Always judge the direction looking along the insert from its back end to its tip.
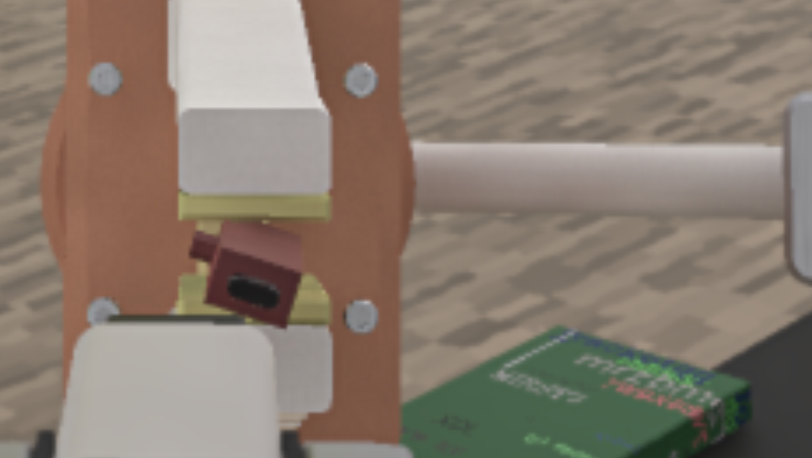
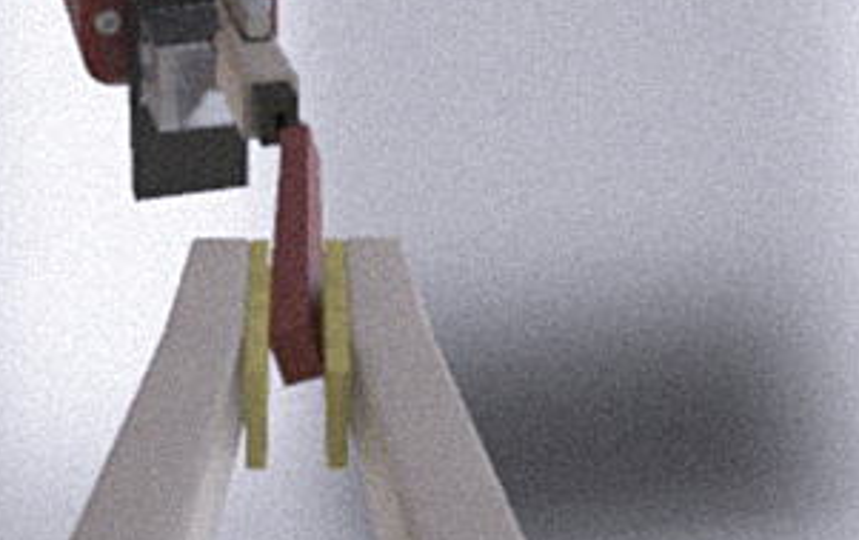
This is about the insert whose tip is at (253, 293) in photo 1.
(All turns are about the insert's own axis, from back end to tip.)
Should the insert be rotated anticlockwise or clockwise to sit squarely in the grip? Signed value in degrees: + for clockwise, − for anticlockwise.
+17.5
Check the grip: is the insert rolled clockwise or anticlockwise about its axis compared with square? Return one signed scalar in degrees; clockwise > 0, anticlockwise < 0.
-17.5
